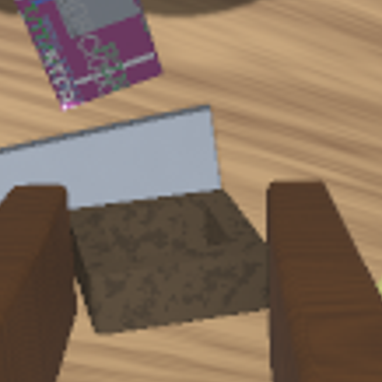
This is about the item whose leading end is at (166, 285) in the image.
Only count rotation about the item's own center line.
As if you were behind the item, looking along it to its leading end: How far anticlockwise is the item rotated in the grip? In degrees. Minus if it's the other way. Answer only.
+16
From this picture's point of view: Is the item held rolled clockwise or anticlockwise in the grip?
anticlockwise
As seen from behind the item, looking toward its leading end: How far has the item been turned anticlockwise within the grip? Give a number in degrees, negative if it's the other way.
+16
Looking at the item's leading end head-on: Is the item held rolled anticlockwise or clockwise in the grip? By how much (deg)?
16 degrees clockwise
